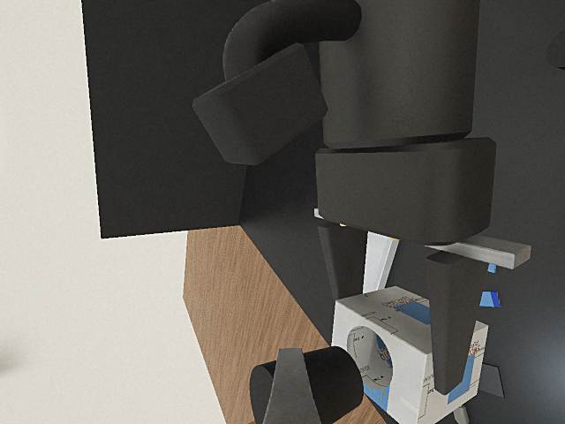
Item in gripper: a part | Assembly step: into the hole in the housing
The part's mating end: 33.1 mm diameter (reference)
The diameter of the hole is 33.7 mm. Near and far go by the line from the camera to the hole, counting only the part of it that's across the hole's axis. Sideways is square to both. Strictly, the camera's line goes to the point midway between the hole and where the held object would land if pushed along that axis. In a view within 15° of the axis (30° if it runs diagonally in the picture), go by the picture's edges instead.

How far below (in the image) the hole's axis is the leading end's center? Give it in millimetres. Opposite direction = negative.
3.8
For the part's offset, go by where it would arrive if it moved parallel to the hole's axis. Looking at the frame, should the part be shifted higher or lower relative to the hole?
Higher
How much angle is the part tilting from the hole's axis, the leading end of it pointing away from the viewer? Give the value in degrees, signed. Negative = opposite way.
0
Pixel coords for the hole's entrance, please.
(367, 356)
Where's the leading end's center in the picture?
(342, 376)
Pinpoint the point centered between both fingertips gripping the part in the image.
(291, 395)
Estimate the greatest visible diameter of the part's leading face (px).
66 px
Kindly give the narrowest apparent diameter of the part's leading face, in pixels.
34 px
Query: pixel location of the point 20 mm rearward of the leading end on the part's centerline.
(311, 388)
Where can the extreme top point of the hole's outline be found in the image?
(354, 327)
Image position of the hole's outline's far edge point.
(350, 364)
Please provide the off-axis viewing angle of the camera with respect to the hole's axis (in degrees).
48°
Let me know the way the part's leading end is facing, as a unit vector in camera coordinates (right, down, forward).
[0.85, -0.02, 0.53]
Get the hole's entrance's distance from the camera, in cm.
19.2 cm
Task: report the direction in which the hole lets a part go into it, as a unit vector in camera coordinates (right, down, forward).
[0.85, -0.02, 0.53]
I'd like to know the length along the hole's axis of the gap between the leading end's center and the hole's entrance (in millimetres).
21.5 mm
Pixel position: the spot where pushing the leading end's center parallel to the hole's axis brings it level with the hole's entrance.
(370, 364)
